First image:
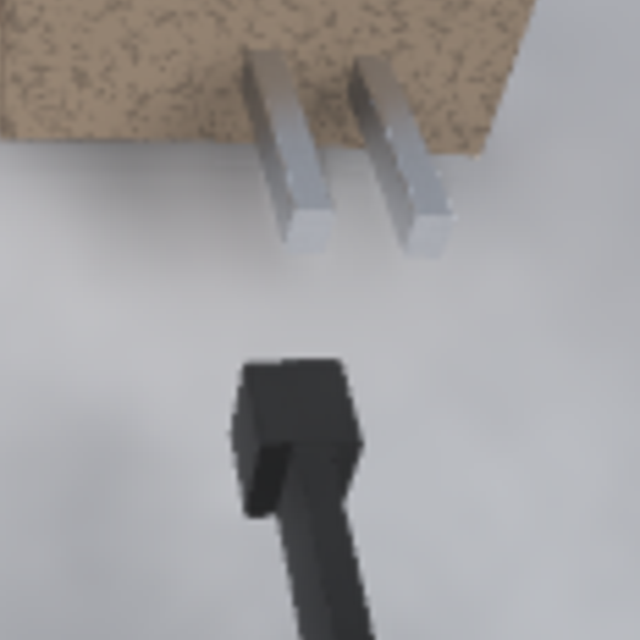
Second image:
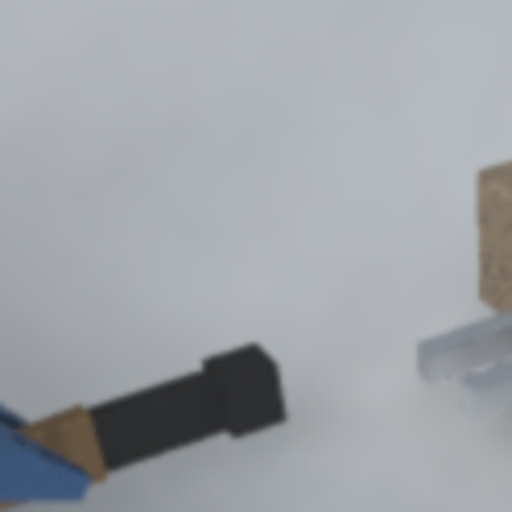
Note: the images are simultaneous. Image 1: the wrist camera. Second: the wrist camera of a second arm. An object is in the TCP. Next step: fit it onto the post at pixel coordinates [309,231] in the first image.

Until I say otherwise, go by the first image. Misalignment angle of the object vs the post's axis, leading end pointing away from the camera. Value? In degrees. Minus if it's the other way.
0
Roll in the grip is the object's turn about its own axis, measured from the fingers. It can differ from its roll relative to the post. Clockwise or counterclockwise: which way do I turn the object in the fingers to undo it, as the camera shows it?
counterclockwise
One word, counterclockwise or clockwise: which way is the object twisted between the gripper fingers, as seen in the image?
clockwise
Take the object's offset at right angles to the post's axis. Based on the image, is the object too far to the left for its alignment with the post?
Yes
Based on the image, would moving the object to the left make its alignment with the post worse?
Yes
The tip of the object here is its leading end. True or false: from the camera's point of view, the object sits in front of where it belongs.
True
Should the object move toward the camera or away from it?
away
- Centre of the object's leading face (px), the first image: (284, 397)
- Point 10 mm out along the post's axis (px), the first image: (328, 297)
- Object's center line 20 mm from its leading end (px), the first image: (323, 578)
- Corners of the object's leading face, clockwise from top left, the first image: (242, 358), (343, 356), (322, 432), (228, 435)
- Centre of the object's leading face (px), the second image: (271, 381)
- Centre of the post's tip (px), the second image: (423, 364)
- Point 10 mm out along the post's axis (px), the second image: (371, 382)
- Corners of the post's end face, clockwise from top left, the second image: (415, 341), (429, 353), (431, 386), (418, 374)
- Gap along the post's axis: 24.7 mm
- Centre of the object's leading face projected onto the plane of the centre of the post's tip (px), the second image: (401, 337)
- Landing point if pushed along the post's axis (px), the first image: (242, 219)
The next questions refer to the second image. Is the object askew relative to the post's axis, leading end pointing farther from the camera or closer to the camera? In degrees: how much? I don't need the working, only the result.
0°
